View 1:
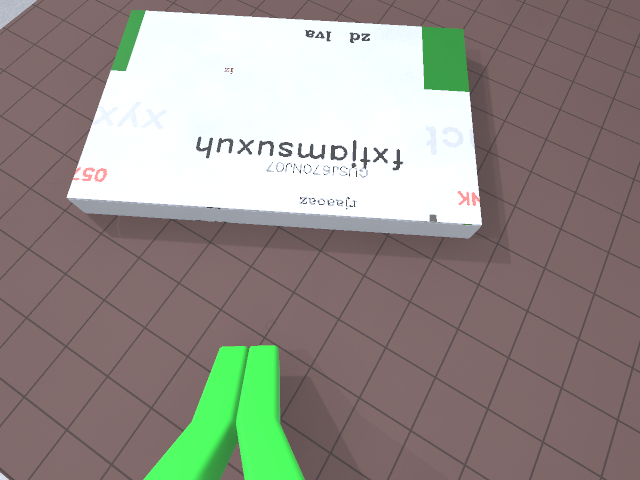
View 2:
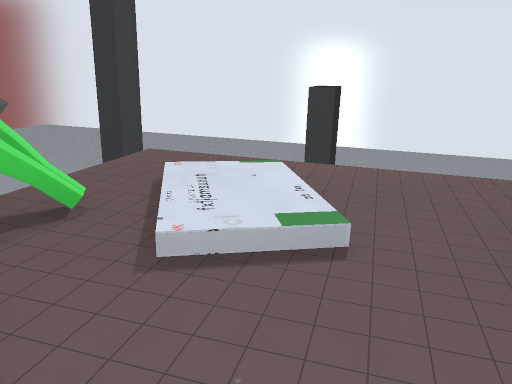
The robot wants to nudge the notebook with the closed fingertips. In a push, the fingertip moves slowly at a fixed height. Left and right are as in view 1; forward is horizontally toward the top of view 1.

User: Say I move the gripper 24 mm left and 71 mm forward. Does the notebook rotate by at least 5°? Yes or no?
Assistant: Yes

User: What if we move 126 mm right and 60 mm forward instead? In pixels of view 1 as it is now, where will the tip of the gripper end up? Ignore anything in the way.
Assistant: (587, 197)
